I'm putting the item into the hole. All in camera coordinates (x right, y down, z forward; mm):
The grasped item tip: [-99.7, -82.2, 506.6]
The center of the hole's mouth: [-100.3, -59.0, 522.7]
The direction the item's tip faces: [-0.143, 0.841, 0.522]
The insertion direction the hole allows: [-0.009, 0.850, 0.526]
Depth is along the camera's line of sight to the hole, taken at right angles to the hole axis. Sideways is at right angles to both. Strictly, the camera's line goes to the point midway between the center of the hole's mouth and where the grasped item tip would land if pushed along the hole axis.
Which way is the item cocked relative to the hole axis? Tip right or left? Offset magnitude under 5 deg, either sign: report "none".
left
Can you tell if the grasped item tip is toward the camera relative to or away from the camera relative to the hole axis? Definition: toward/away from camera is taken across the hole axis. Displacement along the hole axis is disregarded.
toward
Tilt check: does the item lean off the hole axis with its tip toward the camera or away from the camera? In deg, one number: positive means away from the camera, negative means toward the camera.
2
